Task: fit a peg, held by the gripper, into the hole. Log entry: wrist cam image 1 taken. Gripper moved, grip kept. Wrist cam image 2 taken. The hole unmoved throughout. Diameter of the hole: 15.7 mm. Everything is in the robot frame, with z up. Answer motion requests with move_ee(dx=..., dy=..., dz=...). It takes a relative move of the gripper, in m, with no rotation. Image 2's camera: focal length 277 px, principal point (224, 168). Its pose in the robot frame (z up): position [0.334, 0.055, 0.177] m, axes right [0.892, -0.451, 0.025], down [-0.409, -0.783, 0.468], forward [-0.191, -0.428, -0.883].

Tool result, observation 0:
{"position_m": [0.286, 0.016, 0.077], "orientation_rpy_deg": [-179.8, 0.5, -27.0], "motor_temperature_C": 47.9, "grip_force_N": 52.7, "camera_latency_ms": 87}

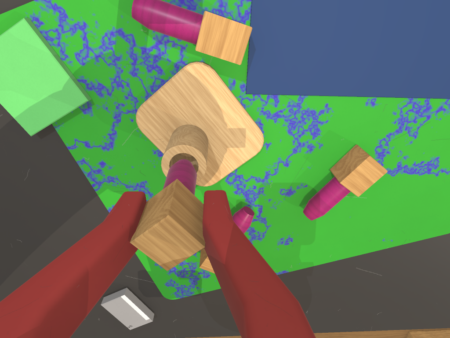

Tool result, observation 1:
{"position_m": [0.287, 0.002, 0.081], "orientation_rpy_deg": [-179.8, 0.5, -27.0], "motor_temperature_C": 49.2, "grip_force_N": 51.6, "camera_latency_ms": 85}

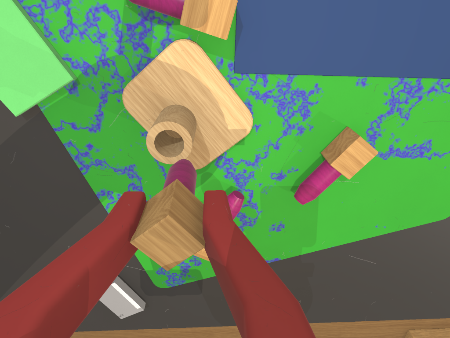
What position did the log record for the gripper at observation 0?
[0.286, 0.016, 0.077]
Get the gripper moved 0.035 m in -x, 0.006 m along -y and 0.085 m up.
move_ee(dx=-0.035, dy=-0.006, dz=0.085)
